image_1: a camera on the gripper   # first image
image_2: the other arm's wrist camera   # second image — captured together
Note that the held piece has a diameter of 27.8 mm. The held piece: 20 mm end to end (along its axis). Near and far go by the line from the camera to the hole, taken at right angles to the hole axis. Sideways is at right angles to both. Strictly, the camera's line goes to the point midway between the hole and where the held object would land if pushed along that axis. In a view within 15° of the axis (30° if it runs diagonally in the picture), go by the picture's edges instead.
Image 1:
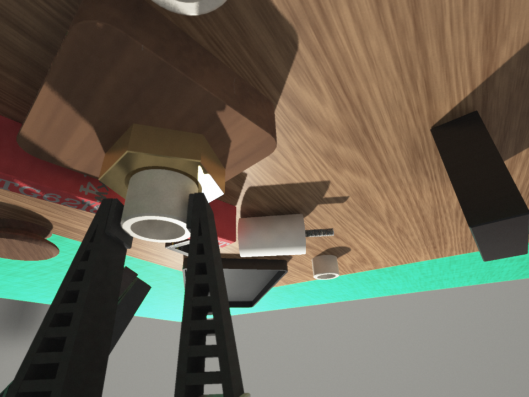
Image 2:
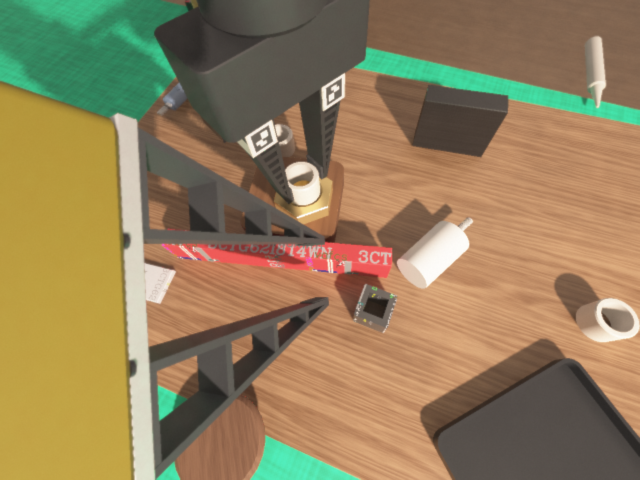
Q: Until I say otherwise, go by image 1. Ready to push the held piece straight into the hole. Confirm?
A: Yes. It's lined up and straight, so push it straight in.
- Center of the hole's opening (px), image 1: (164, 187)
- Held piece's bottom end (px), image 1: (164, 187)
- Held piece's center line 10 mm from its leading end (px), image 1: (161, 208)
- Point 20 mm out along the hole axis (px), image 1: (158, 231)
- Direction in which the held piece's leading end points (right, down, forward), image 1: [-0.04, -0.87, 0.48]
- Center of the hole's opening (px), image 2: (303, 190)
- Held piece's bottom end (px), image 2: (303, 190)
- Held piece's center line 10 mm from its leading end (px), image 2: (301, 183)
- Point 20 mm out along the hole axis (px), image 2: (300, 175)
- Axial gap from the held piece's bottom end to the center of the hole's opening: 0 mm
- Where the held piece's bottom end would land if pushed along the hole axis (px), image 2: (303, 190)
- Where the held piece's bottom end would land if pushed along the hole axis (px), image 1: (164, 187)
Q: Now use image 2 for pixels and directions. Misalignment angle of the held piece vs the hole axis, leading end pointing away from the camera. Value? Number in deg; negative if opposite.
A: 0
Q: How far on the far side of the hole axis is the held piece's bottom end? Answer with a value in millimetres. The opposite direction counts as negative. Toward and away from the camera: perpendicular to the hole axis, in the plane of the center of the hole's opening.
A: 0
